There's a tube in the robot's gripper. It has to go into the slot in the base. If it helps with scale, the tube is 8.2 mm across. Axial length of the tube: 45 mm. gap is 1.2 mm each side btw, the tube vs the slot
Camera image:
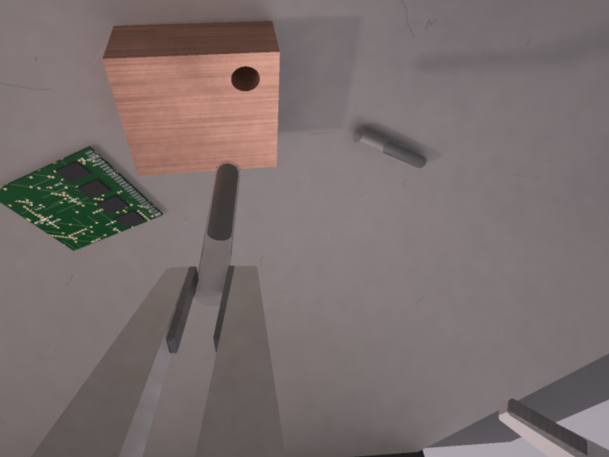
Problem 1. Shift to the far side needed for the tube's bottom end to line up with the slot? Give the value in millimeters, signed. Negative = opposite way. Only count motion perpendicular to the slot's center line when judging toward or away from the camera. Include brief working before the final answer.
Tip at (228, 168), slot at (245, 79)
Gap along the axis ≈ 32.9 mm
Pushed straight in, it lands at (225, 108)
Its miss has a component of 27.8 px to the far side
Scale that way ≈ 2.25 px/mm
Offset = 27.8 / 2.25 = 12.4 mm
So: -12.4
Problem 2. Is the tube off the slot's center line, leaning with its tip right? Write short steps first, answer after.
Tip at (228, 168)
30 mm back along its center line: (217, 245)
If it were straight, that would be at (232, 244)
The difference has a component of 14.7 px left
At about 3.66 px/mm, that's 14.7 / 3.66 = 4.0 mm
Its rear end leans asin(4.0 / 30) = 8° that way, so its tip points right
So: yes
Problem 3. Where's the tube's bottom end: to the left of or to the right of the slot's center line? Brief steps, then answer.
Tip at (228, 168), slot at (245, 79)
Gap along the axis ≈ 32.9 mm
Pushed straight in, it lands at (225, 108)
Its miss has a component of 22.7 px left
Scale that way ≈ 2.7 px/mm
Offset = 22.7 / 2.7 = 8.4 mm
So: left
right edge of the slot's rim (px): (259, 78)
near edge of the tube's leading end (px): (227, 160)
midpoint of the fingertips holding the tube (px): (213, 272)
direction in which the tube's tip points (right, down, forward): [0.01, -0.71, 0.71]
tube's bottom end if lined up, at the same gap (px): (252, 137)
